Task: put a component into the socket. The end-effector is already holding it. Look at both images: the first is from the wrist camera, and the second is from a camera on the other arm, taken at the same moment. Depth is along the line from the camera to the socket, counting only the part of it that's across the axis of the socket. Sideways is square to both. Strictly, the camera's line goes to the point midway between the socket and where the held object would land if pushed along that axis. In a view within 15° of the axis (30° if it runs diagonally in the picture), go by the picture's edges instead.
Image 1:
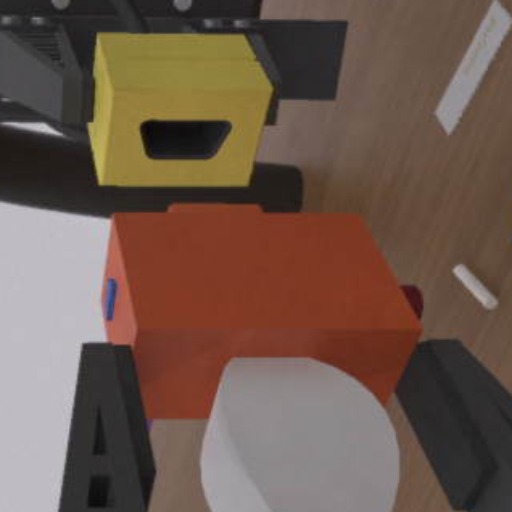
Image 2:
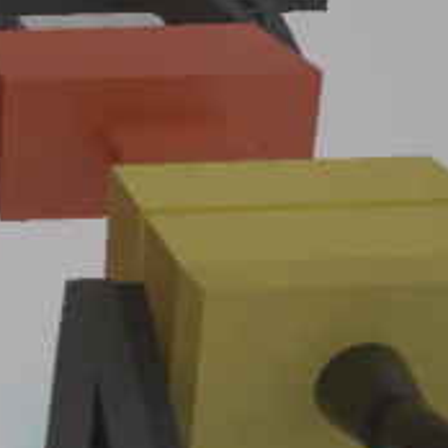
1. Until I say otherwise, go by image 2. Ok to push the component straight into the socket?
Yes. It's lined up and straight, so slide it straight in.
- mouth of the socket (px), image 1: [183, 140]
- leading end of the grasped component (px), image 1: [210, 219]
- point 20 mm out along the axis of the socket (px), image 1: [205, 203]
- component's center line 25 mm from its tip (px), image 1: [247, 325]
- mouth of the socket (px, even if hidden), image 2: [258, 262]
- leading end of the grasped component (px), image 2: [184, 176]
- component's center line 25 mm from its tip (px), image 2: [128, 111]
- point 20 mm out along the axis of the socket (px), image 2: [195, 188]
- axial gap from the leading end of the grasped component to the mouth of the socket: 24.4 mm
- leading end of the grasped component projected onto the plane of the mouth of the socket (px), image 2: [258, 264]
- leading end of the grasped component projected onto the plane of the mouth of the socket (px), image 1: [183, 141]

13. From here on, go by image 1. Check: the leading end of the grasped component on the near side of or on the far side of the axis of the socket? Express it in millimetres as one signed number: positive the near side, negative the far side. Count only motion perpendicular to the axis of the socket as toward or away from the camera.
-0.1

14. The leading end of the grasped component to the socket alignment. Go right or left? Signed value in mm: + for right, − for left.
0.1
